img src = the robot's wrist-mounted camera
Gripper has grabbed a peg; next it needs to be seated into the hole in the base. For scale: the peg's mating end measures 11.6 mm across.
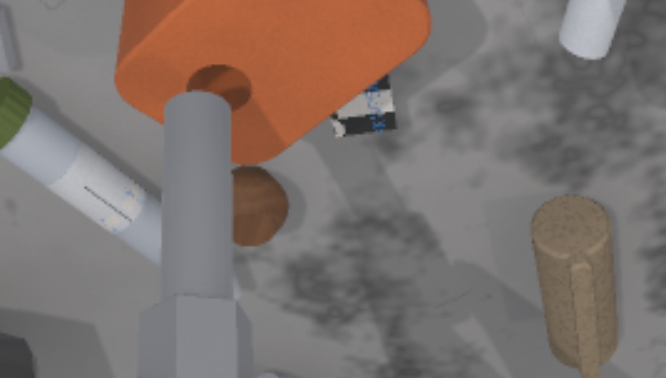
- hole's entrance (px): (219, 89)
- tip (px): (197, 111)
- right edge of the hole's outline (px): (252, 90)
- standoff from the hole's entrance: 9.0 mm
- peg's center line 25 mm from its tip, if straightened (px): (193, 215)
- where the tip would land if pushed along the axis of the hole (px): (198, 78)
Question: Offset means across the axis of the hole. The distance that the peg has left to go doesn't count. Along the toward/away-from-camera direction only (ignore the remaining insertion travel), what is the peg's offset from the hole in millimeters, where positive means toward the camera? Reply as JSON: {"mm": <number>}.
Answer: {"mm": 2.5}
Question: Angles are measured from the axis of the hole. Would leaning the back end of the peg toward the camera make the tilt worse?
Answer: No
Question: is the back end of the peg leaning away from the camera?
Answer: yes
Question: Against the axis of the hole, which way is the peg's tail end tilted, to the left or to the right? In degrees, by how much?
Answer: 1.4° right
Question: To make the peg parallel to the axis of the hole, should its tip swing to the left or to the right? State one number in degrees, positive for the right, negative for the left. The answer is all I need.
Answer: +1.4
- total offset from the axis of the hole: 4.5 mm
